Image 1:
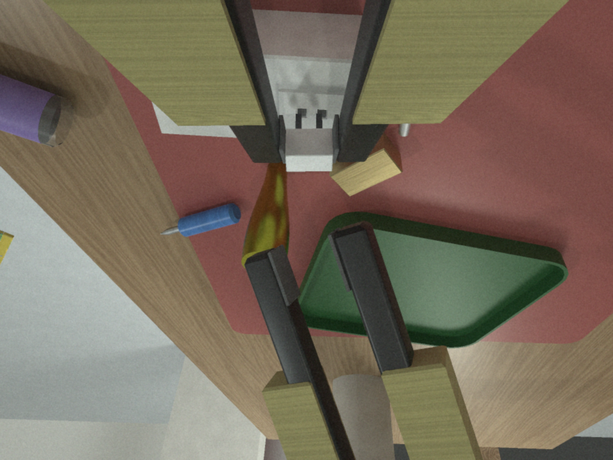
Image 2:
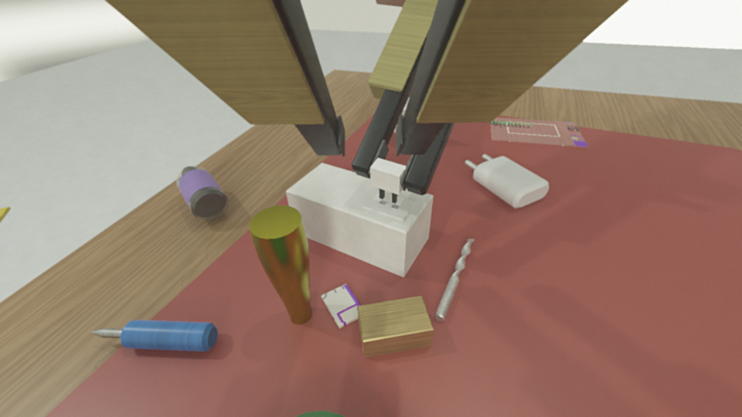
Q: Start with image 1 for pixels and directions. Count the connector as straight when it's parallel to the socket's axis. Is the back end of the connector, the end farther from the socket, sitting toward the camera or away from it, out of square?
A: Away from it
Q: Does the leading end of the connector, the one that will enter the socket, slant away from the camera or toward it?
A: toward
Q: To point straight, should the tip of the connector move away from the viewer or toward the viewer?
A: away
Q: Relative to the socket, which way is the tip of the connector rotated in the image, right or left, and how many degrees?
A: Left, 4 degrees
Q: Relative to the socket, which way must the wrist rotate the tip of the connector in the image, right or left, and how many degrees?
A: Right, 4 degrees
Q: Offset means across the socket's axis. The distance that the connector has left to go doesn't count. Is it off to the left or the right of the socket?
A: left
